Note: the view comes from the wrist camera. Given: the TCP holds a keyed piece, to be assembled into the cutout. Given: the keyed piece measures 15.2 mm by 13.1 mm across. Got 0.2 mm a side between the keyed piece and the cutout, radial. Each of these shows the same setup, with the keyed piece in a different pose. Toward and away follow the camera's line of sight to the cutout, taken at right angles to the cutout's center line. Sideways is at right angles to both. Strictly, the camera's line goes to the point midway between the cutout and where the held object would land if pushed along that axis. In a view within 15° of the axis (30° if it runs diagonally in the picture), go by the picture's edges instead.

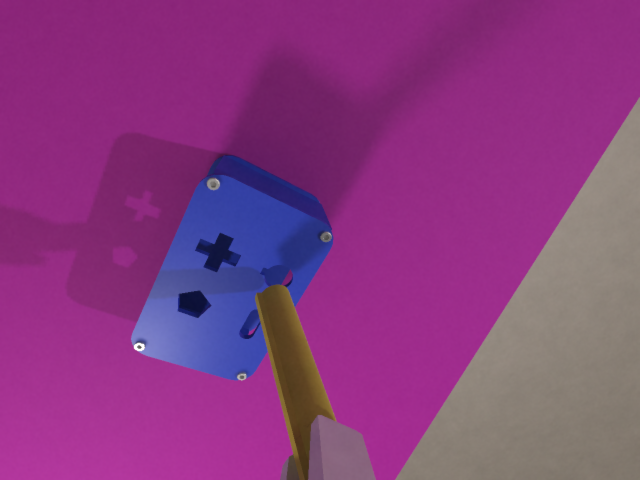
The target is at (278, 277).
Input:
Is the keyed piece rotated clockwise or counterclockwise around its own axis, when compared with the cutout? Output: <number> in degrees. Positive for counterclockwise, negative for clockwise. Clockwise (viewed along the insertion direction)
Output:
13
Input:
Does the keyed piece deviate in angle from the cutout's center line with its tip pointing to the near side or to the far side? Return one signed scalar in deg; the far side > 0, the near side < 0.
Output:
-11
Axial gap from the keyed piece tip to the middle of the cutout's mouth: 11.6 mm

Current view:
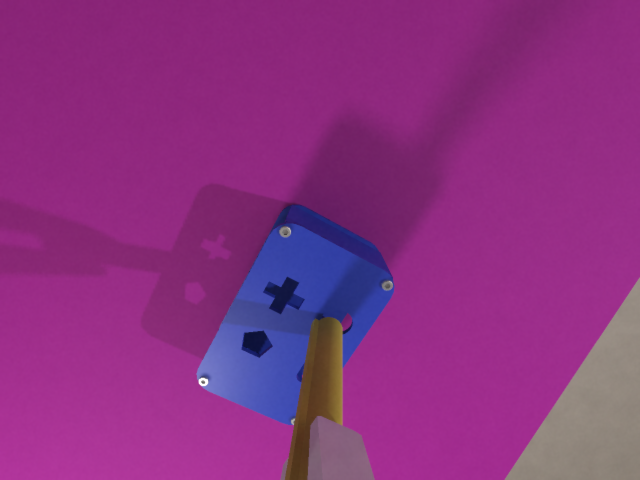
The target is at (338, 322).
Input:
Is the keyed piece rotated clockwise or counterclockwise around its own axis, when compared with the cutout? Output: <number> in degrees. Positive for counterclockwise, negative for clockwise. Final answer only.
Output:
0
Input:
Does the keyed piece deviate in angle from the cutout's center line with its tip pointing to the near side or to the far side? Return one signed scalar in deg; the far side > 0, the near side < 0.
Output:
1
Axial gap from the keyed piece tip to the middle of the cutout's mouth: 1.7 mm

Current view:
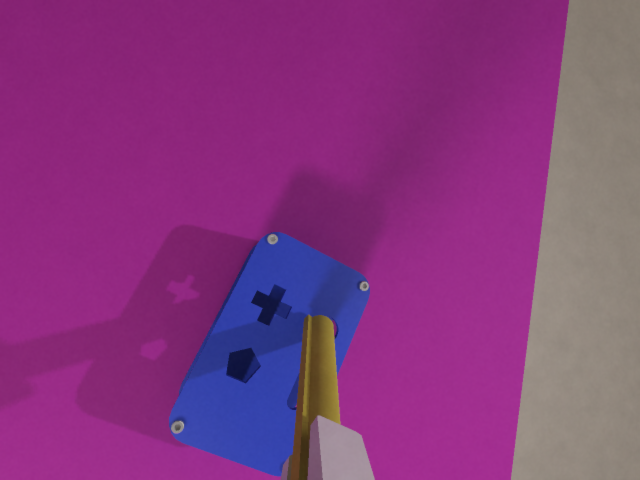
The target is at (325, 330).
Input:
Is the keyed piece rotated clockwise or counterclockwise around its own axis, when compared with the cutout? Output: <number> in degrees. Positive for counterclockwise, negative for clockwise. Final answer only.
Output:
-13
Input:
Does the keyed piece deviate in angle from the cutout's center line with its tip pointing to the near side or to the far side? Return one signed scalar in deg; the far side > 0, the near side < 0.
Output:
4
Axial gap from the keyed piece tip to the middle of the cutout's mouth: 5.0 mm

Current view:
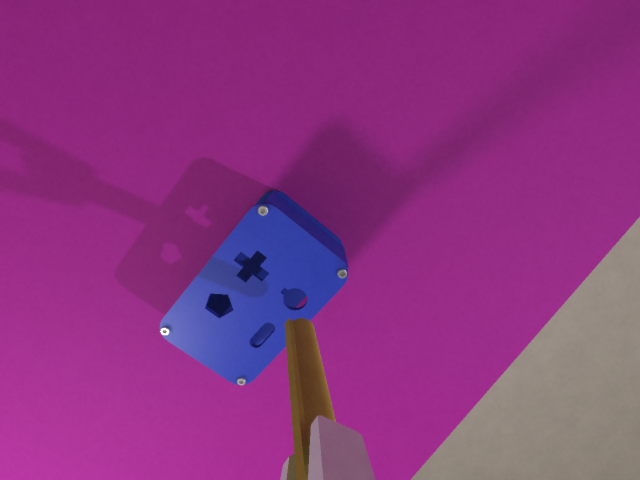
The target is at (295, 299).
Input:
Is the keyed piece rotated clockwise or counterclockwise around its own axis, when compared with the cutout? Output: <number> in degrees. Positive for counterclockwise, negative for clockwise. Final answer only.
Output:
-1
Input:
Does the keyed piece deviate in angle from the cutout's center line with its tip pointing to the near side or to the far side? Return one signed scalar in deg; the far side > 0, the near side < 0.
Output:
2
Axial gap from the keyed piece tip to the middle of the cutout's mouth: 26.1 mm

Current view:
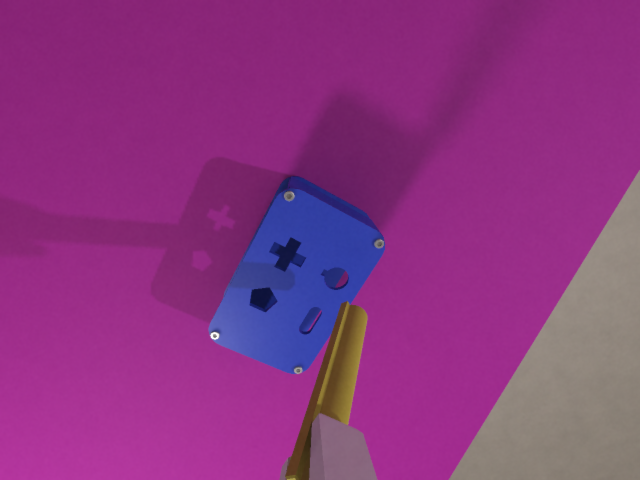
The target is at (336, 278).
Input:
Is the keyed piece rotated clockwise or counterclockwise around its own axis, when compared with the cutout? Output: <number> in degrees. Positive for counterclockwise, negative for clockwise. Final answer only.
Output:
-30
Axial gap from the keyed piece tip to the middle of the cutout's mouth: 30.0 mm

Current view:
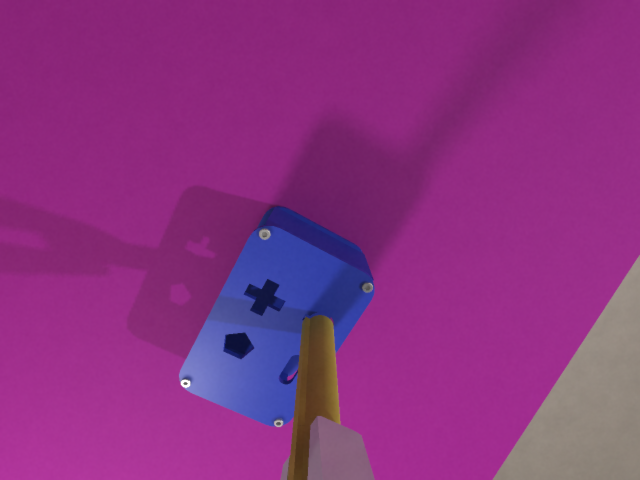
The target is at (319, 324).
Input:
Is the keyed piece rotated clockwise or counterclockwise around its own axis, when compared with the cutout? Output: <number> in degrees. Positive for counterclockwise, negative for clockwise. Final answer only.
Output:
0
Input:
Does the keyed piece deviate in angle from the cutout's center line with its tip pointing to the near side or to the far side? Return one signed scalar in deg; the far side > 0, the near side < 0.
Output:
0
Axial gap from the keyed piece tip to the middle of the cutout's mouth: 1.7 mm

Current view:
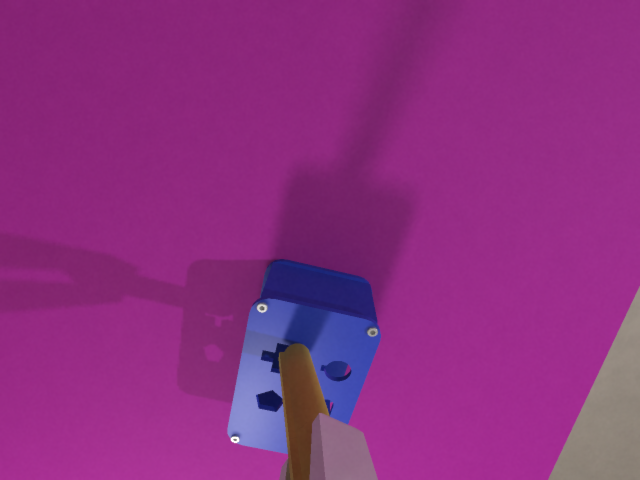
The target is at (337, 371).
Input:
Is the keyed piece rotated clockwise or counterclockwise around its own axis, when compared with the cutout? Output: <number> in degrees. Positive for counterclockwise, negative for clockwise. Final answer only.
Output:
4
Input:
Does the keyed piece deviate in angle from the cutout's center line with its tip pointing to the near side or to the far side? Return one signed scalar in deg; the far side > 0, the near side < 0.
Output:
18
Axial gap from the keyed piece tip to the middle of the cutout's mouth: 3.0 mm

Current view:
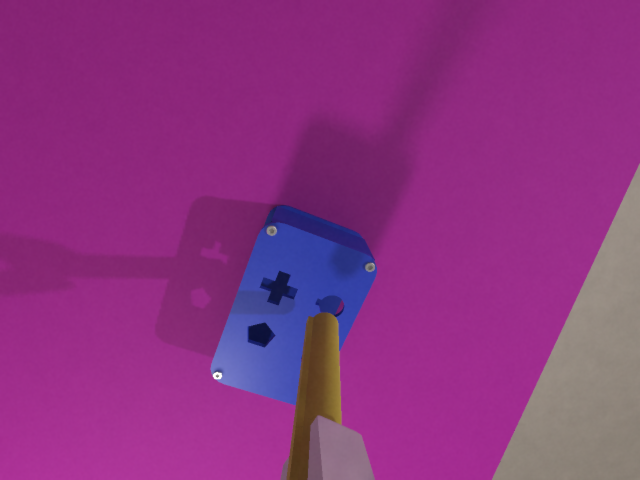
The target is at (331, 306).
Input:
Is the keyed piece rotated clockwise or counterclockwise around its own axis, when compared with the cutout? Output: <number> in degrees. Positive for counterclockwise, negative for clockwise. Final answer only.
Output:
2
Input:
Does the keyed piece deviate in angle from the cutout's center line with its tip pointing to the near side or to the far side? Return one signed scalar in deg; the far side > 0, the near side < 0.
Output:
-1
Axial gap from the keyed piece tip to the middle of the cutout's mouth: 19.1 mm
